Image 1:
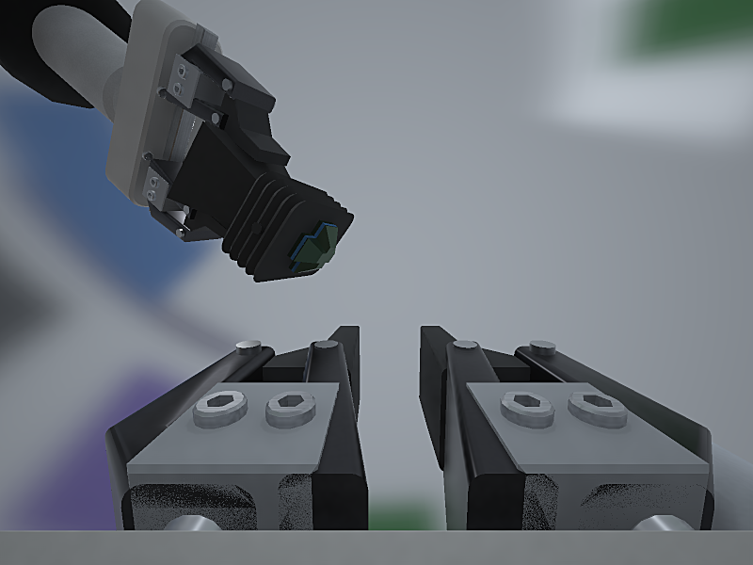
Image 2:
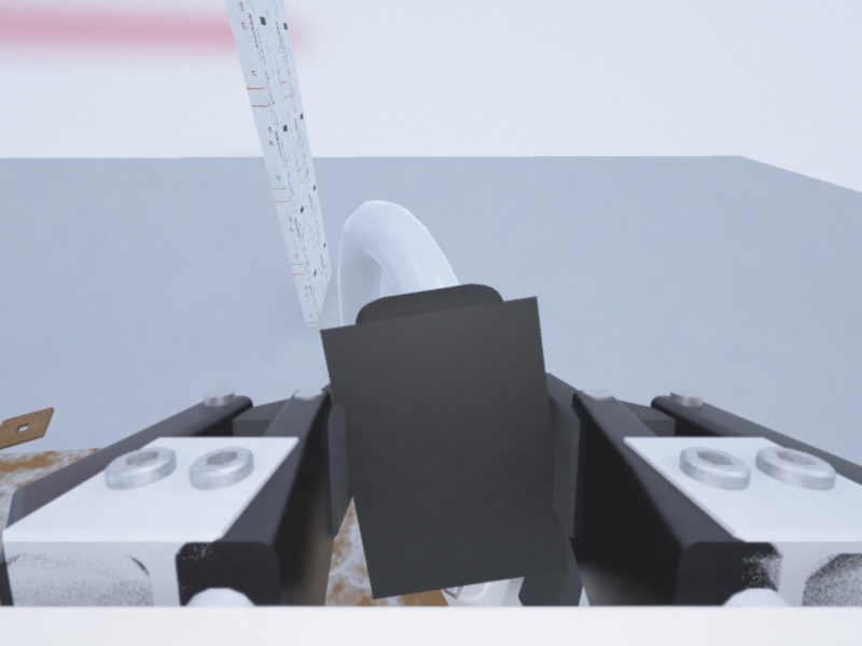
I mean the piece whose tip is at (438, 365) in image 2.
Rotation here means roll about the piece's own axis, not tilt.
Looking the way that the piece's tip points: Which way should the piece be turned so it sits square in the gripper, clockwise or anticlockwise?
clockwise
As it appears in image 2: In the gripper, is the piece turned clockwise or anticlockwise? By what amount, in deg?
anticlockwise, 9°
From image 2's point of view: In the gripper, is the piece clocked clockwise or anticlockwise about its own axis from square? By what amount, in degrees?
anticlockwise, 9°
